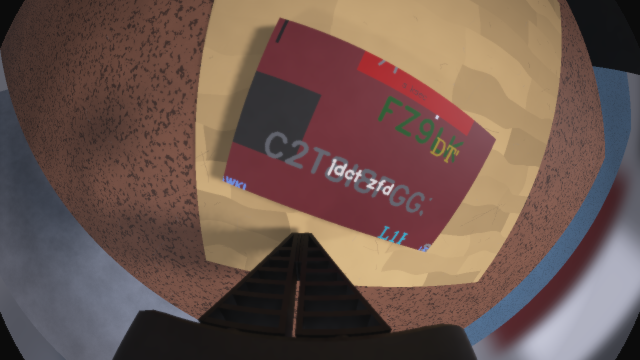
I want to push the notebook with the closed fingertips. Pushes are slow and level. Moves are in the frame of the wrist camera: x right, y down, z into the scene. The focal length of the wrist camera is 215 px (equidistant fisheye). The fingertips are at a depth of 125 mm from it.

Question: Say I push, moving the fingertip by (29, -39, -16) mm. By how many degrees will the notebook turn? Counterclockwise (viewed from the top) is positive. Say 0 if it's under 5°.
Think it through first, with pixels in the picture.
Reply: The push goes from (302, 242) to (355, 177).
In the picture, it goes mostly up.
The center of mass is at (372, 152).
The push's line passes through the center of mass.
Pushing up, through the center of mass, slides it with almost no turn.
Answer: 0
